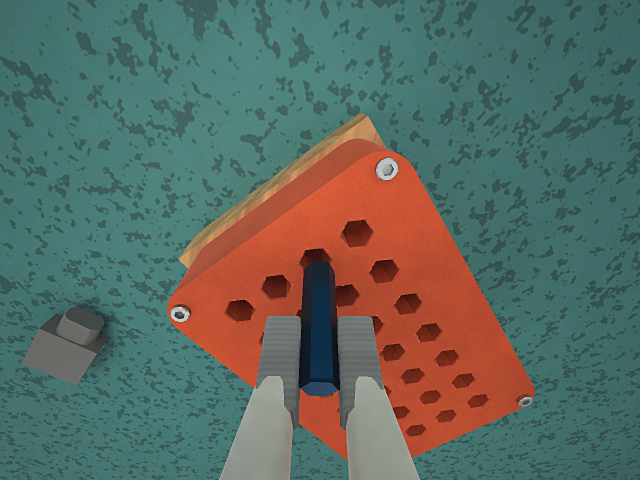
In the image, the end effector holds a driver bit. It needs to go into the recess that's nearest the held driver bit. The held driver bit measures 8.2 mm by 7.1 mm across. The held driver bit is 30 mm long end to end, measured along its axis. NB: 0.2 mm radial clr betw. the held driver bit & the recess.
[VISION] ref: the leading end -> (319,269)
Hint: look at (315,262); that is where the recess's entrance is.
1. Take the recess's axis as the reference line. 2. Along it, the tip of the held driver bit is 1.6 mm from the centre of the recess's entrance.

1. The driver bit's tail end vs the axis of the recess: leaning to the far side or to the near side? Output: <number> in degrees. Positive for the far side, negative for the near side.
14.4

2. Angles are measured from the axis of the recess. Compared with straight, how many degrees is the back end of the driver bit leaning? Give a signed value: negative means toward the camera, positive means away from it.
+14.4°

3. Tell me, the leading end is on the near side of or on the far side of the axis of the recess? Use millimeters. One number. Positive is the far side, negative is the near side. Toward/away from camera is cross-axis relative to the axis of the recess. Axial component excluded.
1

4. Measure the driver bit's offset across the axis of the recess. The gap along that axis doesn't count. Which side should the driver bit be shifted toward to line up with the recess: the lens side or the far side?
the lens side

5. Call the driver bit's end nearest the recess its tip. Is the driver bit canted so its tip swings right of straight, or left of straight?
Right

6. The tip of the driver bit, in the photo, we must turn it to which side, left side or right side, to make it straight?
left
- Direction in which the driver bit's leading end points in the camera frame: [0.01, -0.65, 0.76]
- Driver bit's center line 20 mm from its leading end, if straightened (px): (327,320)
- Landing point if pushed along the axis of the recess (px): (318,266)

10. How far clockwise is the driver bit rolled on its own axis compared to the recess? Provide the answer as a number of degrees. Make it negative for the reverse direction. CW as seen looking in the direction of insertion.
10.9

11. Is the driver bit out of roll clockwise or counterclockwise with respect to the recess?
Clockwise
